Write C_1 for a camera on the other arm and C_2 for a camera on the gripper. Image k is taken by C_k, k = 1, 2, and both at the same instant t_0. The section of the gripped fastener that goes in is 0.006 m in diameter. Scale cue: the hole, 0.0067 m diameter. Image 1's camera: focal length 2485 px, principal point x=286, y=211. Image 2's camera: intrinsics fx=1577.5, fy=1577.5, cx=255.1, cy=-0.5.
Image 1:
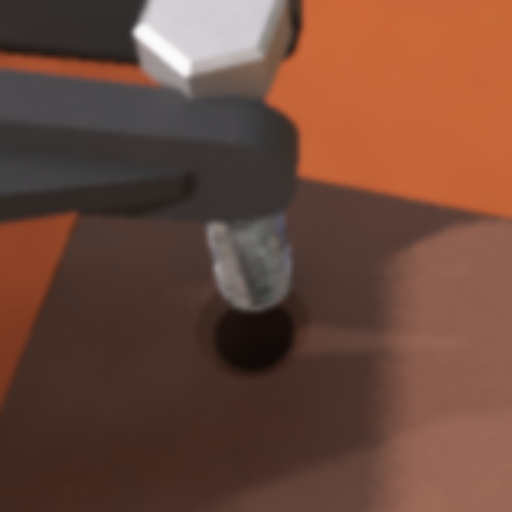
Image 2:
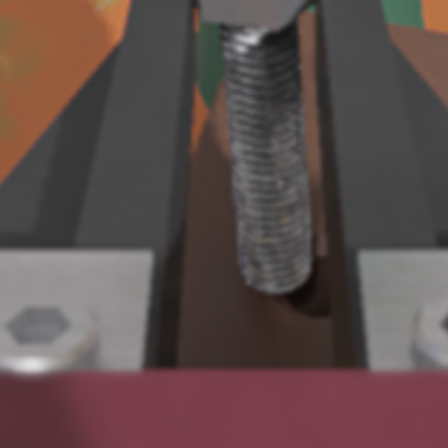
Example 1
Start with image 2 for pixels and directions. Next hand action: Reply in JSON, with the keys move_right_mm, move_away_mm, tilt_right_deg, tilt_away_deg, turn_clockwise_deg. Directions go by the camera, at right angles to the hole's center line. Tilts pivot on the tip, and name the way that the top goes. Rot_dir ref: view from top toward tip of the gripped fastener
{"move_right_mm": 3.8, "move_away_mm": -0.1, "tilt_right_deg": 2, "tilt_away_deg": -1, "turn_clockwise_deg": 0}
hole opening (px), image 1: x=252, y=327
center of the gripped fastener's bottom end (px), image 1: x=255, y=280
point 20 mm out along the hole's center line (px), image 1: x=222, y=192
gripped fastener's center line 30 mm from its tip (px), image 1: x=217, y=52
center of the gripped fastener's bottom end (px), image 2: x=276, y=267
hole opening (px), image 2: x=321, y=276
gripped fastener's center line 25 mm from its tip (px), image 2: x=260, y=38
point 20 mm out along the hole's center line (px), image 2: x=321, y=102
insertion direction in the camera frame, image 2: [0.02, 0.77, 0.64]
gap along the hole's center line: 0.9 mm
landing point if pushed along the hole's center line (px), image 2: x=276, y=275
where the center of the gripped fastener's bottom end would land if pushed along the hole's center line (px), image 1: x=256, y=286
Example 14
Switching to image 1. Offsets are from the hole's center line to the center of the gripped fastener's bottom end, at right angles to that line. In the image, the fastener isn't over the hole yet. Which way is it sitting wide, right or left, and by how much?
Right, 1.0 mm
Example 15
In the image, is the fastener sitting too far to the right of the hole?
Yes
